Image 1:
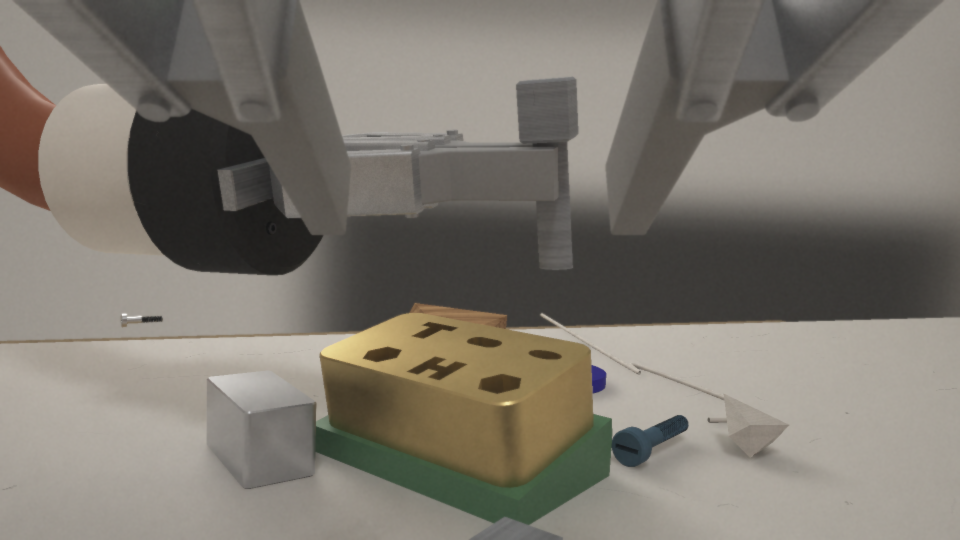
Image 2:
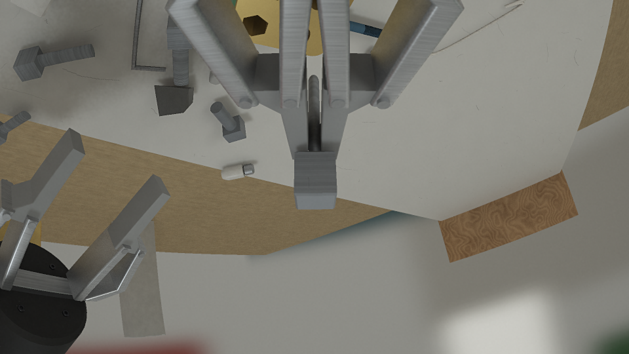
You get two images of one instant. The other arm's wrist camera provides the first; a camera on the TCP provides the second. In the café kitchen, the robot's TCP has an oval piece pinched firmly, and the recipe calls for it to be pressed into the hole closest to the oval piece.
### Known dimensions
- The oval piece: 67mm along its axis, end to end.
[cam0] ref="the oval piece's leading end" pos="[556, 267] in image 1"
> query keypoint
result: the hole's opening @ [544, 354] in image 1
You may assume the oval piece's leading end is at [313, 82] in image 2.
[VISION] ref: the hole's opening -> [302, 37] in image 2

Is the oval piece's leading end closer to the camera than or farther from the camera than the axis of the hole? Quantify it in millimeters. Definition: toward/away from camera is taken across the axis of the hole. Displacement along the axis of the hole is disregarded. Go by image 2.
5 mm farther

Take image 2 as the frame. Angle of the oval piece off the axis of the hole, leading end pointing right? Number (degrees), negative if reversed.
0

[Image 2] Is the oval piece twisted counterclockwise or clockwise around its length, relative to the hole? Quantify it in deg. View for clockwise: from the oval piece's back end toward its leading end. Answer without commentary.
20° counterclockwise

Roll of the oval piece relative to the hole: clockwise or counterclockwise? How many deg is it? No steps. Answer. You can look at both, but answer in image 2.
20° counterclockwise
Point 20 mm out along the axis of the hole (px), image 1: [542, 303]
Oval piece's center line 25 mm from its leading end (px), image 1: [552, 199]
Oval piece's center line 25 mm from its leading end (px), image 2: [314, 121]
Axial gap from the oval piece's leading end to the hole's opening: 32 mm
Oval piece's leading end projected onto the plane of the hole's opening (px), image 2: [312, 43]
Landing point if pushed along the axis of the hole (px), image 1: [560, 349]

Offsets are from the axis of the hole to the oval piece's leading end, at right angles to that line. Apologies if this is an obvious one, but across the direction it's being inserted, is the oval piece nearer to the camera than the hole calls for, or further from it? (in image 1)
further
